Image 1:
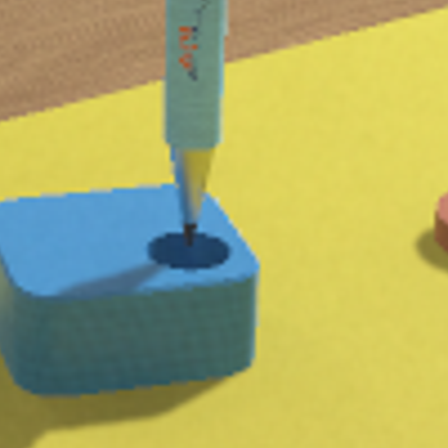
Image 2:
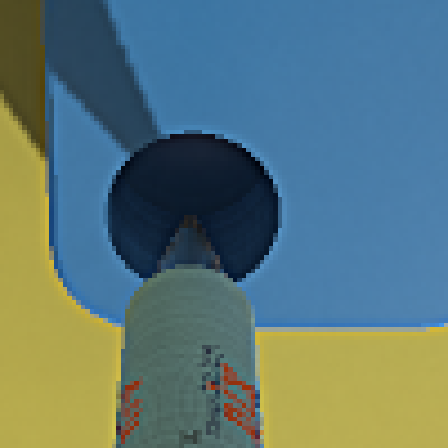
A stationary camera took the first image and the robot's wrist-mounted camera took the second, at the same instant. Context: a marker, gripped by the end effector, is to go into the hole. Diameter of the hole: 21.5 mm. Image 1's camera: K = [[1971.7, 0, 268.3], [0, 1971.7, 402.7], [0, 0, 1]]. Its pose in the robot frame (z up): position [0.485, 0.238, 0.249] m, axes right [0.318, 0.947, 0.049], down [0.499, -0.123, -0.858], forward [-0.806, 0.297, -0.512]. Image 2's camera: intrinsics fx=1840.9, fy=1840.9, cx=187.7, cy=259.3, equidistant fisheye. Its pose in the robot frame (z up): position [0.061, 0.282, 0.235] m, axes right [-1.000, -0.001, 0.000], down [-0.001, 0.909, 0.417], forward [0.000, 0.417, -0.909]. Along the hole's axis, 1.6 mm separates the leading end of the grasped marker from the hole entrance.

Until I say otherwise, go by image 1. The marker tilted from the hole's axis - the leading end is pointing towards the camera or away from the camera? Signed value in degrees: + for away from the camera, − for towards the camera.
0
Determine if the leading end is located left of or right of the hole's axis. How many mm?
0 mm
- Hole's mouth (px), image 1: [188, 250]
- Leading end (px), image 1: [189, 245]
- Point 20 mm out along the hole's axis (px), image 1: [191, 177]
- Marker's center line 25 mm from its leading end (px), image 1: [191, 153]
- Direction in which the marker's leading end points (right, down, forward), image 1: [-0.05, 0.86, 0.51]
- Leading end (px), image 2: [189, 219]
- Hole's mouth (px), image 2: [192, 214]
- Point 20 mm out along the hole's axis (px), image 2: [193, 284]
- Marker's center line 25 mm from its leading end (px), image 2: [189, 309]
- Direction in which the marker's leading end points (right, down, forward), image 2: [0.00, -0.41, 0.91]
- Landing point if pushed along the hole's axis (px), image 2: [189, 214]
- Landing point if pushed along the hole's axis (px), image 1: [189, 251]
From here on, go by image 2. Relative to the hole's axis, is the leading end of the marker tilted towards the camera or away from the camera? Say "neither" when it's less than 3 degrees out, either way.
neither
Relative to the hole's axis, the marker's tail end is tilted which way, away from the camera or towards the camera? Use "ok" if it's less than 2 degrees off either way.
ok
